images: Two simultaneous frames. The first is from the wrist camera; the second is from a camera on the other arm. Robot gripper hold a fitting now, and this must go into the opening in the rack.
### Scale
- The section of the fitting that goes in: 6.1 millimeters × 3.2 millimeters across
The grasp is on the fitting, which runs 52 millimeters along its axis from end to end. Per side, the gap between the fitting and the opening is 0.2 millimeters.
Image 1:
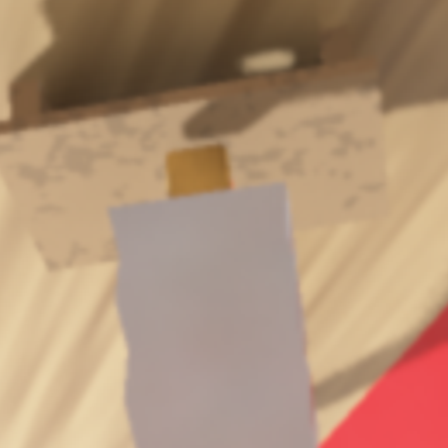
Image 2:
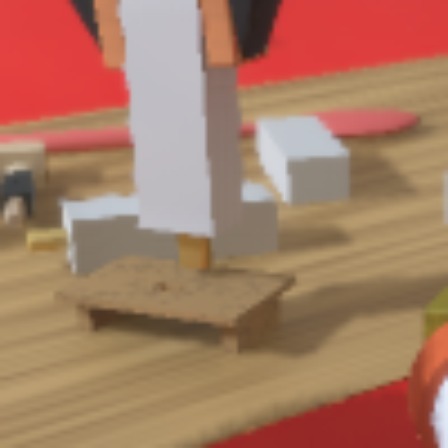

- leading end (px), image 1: [196, 156]
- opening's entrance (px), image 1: [199, 191]
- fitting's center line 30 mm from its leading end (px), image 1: [227, 436]
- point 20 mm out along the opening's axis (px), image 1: [218, 364]
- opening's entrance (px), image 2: [170, 287]
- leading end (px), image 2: [196, 266]
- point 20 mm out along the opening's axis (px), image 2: [161, 182]
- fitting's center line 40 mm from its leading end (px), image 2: [180, 54]
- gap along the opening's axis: 2 mm
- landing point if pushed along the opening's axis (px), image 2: [196, 274]
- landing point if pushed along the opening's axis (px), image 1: [195, 141]
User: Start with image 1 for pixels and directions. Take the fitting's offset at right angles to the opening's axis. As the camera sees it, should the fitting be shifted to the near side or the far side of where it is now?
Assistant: the far side
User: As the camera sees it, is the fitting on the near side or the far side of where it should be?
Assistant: the near side
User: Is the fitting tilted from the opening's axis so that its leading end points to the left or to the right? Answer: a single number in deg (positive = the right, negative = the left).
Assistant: 0
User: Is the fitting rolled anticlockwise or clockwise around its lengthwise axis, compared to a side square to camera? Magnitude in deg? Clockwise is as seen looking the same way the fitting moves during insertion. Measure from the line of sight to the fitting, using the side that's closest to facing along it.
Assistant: anticlockwise, 4°
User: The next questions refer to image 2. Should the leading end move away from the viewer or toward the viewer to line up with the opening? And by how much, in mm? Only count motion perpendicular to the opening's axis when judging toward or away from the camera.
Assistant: toward, 6 mm
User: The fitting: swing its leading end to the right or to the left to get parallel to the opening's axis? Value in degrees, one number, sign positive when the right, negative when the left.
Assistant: 0
